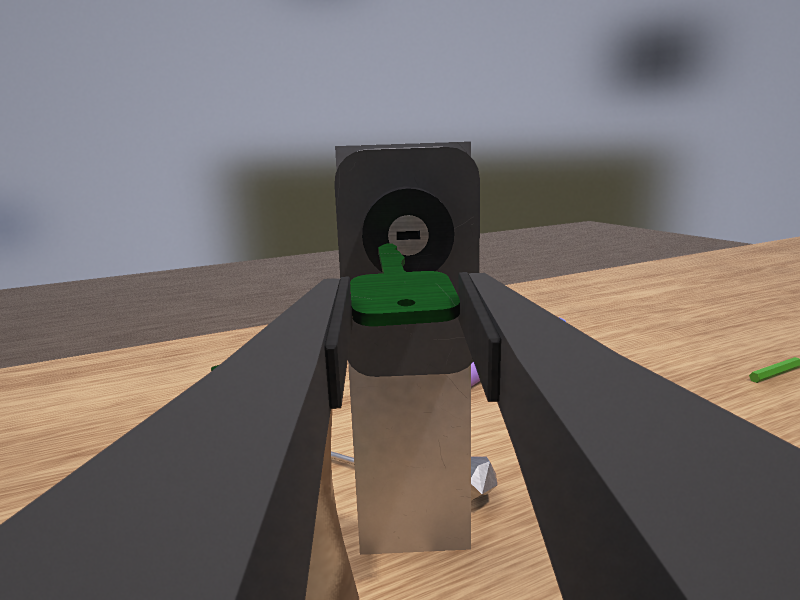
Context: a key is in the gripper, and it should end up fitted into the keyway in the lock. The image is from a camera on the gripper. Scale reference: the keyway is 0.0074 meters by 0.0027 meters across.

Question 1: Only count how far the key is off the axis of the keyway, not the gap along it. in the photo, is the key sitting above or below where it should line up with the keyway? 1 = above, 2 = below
2
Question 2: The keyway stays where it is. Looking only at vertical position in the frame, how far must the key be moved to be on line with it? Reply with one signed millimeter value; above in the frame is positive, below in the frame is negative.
+1.5 mm
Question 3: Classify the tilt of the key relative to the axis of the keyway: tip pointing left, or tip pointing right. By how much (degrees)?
4.3° left
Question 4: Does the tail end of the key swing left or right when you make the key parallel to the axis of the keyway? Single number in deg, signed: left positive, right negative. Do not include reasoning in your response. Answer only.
+4.3
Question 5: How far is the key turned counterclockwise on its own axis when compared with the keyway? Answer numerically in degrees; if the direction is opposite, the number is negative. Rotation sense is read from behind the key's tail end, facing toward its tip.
0.0
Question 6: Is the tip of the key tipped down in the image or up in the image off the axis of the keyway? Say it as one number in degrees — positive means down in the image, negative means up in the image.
-7.7
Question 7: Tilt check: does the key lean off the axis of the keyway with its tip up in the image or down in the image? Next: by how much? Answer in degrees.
7.7° up
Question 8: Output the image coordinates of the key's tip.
[389, 246]
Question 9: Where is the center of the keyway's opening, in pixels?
[408, 235]
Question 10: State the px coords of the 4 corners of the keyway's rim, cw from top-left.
[396, 231], [420, 230], [420, 239], [396, 240]
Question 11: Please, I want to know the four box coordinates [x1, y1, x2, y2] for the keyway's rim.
[396, 230, 420, 240]
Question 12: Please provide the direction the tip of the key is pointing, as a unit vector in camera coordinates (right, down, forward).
[-0.10, -0.39, 0.92]
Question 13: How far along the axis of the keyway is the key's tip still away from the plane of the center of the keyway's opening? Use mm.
Unclear from nearly end-on: about 3 to 22 mm. A look from the side would help.
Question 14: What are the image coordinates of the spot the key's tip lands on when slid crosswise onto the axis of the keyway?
[410, 241]
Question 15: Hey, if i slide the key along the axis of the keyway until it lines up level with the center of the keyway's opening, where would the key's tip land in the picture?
[388, 240]
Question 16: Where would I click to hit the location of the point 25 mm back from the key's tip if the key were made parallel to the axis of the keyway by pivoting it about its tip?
[390, 264]
